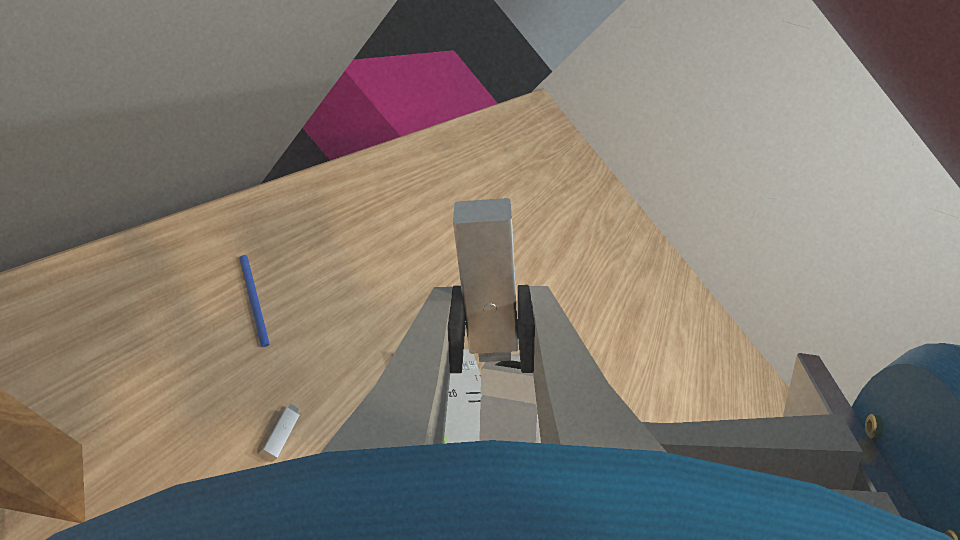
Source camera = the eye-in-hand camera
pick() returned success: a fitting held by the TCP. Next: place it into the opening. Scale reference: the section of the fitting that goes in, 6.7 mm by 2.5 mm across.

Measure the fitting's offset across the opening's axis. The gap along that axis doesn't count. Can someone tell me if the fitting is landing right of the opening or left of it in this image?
It's landing left of it.
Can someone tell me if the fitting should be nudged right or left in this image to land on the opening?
It should be nudged right.
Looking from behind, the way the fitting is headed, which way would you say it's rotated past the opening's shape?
Counterclockwise.
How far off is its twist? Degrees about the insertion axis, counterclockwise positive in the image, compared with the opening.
+16.0
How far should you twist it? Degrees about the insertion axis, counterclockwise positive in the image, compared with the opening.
-16.0
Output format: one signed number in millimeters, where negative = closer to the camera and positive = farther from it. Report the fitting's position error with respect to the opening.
1.2
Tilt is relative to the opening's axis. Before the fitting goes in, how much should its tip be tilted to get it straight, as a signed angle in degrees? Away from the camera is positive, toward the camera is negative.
-18.6°
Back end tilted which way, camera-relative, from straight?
Toward the camera.
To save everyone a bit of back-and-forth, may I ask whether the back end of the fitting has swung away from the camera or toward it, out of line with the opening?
Toward
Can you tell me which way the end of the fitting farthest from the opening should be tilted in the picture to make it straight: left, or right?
Right
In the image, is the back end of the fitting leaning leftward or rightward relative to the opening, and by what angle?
Leftward, 4.5°
